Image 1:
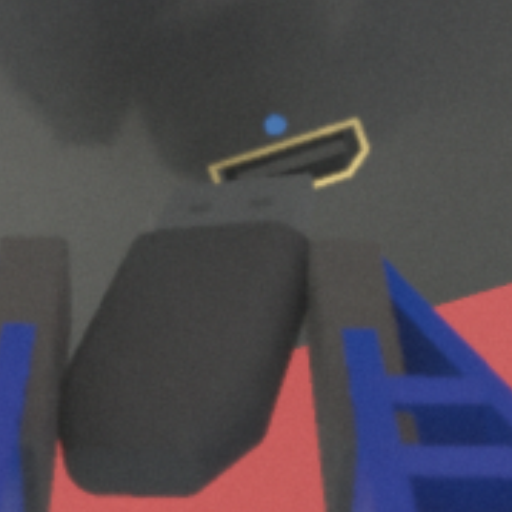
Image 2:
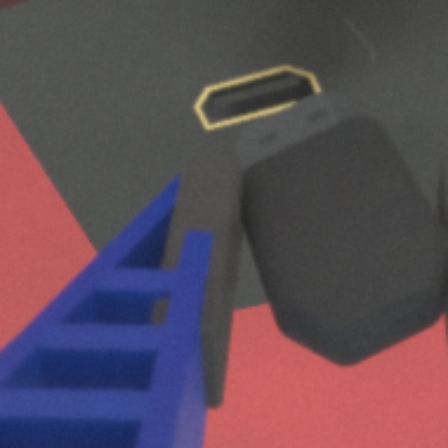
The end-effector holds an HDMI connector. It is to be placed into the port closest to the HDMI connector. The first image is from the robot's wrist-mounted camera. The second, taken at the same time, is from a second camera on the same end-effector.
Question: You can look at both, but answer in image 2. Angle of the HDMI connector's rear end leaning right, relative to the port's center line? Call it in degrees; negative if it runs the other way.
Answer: 18

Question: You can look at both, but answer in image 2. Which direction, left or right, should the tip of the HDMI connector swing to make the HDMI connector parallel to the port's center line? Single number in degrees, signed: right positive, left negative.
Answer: 18

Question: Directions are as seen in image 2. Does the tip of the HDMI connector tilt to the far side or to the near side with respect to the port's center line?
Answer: far side

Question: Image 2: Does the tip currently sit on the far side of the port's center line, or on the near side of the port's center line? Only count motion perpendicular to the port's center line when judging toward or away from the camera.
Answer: near side

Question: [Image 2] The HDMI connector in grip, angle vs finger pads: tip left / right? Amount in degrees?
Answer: 17 degrees left
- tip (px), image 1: [249, 197]
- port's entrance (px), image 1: [292, 166]
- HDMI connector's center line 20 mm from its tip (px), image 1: [187, 341]
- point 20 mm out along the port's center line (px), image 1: [314, 289]
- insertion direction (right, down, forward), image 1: [0.00, -0.38, 0.92]
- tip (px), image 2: [290, 121]
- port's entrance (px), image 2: [255, 95]
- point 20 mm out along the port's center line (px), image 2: [236, 214]
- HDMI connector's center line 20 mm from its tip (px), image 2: [339, 228]
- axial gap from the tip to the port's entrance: 5.0 mm
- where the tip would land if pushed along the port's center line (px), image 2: [293, 94]
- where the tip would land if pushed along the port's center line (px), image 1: [245, 169]

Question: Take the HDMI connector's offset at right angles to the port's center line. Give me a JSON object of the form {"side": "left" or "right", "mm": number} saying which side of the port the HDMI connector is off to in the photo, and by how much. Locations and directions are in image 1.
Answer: {"side": "left", "mm": 4.6}

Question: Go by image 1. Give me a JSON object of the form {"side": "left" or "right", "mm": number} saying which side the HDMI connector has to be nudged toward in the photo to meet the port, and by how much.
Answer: {"side": "right", "mm": 4.6}

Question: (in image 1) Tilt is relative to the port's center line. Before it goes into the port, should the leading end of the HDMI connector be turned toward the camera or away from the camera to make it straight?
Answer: away
